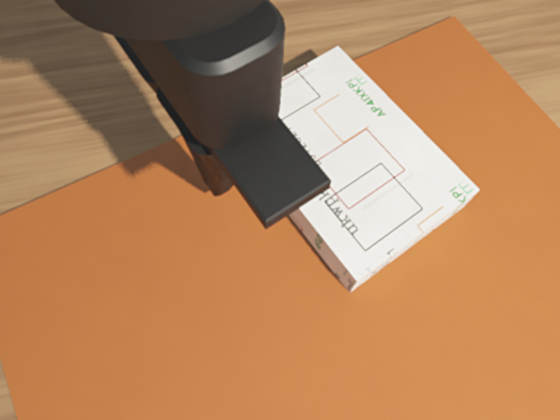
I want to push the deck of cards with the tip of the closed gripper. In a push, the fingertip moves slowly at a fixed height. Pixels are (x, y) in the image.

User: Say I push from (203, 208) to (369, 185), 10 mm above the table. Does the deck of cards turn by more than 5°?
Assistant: Yes.
